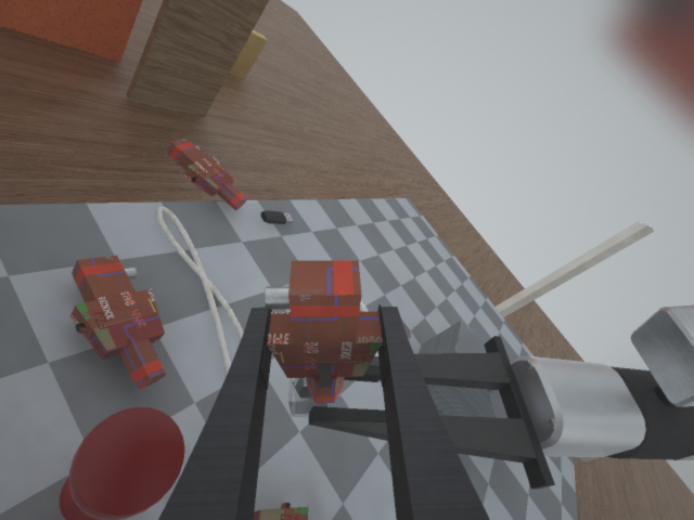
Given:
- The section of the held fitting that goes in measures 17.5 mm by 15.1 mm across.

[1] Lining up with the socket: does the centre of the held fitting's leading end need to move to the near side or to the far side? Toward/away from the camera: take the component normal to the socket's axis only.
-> Far side
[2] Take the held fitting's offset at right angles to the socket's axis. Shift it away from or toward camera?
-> Away
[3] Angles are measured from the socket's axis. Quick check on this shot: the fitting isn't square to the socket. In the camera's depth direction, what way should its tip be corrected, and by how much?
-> Away from the camera, 2°
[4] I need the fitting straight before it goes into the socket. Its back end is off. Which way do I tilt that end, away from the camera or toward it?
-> Toward the camera.
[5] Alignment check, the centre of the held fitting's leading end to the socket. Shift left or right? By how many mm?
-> 7.3 mm left
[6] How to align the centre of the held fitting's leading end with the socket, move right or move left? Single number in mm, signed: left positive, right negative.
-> +7.3
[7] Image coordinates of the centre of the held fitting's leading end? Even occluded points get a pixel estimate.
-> (325, 388)
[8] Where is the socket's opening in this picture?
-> (310, 382)
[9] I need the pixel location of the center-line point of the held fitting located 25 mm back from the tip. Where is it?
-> (325, 364)
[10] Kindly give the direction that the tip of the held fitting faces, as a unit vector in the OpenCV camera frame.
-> [-0.05, 0.68, 0.73]
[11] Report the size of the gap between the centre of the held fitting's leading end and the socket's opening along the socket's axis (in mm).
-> 5.4
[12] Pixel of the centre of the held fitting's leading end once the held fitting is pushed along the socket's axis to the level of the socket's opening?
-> (325, 392)
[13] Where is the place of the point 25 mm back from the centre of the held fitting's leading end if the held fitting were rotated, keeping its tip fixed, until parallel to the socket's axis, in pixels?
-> (325, 366)
